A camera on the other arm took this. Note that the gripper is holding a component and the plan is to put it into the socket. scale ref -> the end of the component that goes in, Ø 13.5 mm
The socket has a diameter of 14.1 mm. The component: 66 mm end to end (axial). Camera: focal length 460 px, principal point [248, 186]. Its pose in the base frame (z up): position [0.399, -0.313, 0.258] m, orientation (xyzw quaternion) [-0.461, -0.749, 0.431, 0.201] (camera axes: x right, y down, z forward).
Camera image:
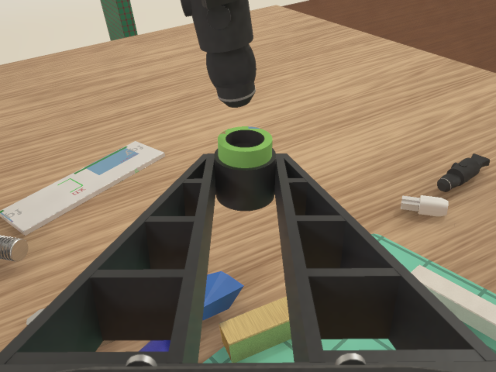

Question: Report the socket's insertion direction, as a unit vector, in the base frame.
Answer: [0.05, -0.08, -1.00]

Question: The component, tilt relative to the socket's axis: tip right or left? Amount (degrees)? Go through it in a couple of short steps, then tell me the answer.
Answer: Tip at [238, 101]
30 mm back along its center line: [221, 17]
If it were straight, that would be at [237, 14]
The difference has a component of 15.6 px left
At about 3.13 px/mm, that's 15.6 / 3.13 = 5.0 mm
Its rear end leans asin(5.0 / 30) = 10° that way, so its tip points right
=> Right, 10 deg

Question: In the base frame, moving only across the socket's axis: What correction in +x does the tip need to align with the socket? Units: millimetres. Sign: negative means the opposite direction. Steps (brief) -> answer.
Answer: Move right ≈ 2.2 mm, along [-0.51, 0.86, -0.09]
Move away from the camera ≈ -6.6 mm, along [-0.86, -0.51, 0.00]
x: 2.2 × -0.51 + -6.6 × -0.86 = 4.6 mm
=> 4.6

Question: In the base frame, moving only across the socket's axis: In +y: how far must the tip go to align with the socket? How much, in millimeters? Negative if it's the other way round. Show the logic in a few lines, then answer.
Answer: Move right ≈ 2.2 mm, along [-0.51, 0.86, -0.09]
Move away from the camera ≈ -6.6 mm, along [-0.86, -0.51, 0.00]
y: 2.2 × 0.86 + -6.6 × -0.51 = 5.3 mm
=> 5.3

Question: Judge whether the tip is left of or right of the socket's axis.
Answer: Left

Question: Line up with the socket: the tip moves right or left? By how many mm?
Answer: Right, 2.2 mm

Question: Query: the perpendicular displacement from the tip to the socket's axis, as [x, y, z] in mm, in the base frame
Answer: [4.5, 5.3, -0.2]

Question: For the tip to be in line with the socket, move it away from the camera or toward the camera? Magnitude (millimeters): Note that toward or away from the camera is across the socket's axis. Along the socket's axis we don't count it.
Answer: Toward, 6.6 mm

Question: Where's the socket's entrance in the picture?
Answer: [245, 138]

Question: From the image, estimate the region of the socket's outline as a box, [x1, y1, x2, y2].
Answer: [225, 129, 264, 147]

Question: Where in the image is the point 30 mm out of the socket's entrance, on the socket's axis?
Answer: [244, 55]

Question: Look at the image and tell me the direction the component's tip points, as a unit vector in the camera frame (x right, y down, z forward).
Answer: [0.17, 0.80, 0.58]

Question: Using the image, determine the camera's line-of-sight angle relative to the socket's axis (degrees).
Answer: 63 deg

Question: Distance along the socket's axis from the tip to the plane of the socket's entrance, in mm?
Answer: 11.2 mm

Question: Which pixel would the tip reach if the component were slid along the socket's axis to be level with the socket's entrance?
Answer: [238, 130]
